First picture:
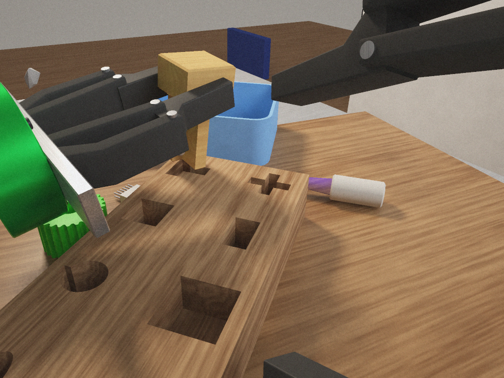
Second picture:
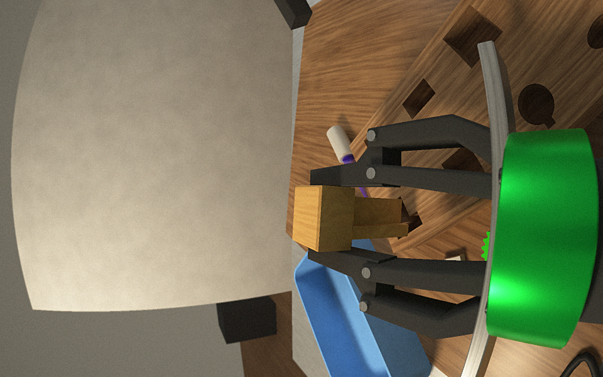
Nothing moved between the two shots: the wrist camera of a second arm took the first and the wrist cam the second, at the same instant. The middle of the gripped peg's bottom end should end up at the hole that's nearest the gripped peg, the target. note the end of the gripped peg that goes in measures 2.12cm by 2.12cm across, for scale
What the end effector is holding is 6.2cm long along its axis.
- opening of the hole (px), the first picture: [190, 168]
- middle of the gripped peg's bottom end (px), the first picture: [190, 161]
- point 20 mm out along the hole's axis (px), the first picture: [189, 138]
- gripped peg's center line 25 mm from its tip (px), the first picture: [192, 124]
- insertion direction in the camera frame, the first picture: [-0.04, 0.86, 0.51]
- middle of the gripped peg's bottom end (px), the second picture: [397, 216]
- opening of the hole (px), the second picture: [403, 215]
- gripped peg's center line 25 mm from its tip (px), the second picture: [365, 216]
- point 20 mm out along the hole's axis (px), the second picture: [380, 218]
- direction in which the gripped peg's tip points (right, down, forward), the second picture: [0.91, 0.06, 0.40]
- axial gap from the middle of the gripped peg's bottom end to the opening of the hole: 4.7 mm
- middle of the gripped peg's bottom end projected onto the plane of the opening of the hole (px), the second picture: [402, 215]
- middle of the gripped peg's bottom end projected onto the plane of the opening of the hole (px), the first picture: [190, 168]
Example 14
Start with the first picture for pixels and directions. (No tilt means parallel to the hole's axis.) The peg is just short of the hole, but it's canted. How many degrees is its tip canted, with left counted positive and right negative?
+6°
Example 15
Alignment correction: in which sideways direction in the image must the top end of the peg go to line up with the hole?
Left
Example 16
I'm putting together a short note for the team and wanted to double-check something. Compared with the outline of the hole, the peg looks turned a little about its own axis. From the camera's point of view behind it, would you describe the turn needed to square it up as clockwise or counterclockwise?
Counterclockwise
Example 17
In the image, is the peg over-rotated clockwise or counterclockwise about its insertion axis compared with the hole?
clockwise
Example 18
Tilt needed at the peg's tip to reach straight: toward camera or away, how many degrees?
Toward, 2°
